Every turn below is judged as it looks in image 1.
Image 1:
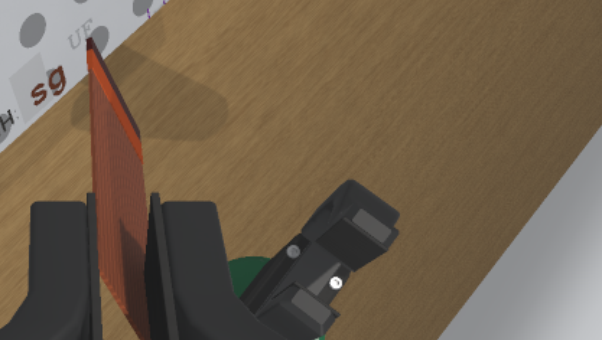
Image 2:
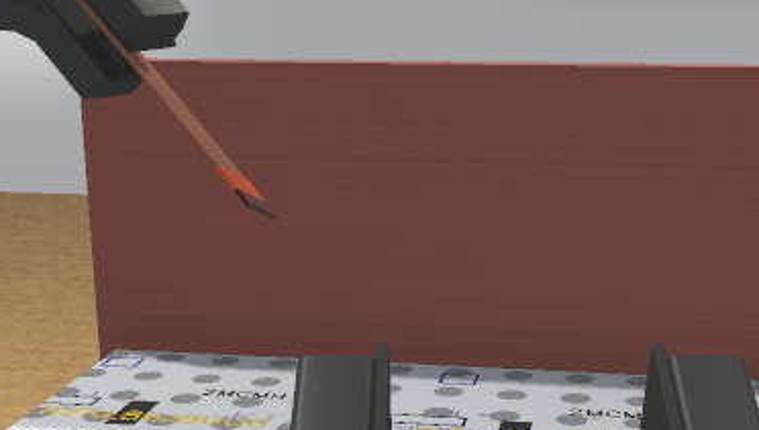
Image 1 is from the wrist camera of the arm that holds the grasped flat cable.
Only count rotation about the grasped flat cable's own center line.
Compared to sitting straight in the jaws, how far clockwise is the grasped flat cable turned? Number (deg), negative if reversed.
-26
